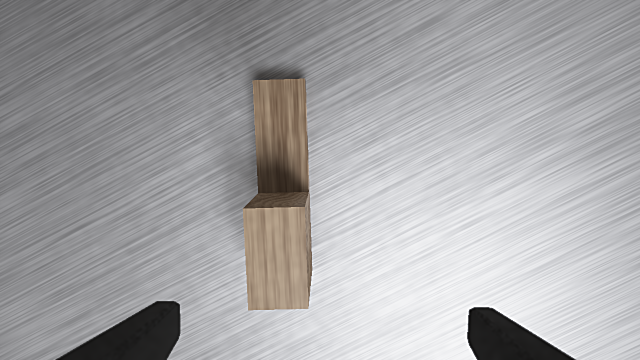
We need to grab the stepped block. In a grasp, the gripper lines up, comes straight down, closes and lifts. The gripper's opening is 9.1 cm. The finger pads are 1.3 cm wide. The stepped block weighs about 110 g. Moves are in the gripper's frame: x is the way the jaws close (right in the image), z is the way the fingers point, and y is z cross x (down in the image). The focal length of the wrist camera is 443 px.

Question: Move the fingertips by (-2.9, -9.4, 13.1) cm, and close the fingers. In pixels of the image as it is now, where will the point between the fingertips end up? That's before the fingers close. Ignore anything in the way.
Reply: (277, 68)

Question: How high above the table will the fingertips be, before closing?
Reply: 4.7 cm

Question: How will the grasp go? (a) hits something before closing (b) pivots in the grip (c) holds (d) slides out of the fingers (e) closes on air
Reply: e

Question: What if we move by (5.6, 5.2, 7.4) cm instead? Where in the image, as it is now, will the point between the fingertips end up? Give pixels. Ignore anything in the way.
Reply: (436, 357)

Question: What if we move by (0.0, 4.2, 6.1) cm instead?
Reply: (322, 350)

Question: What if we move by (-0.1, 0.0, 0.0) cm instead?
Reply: (319, 321)

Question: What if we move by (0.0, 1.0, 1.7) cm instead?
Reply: (323, 327)
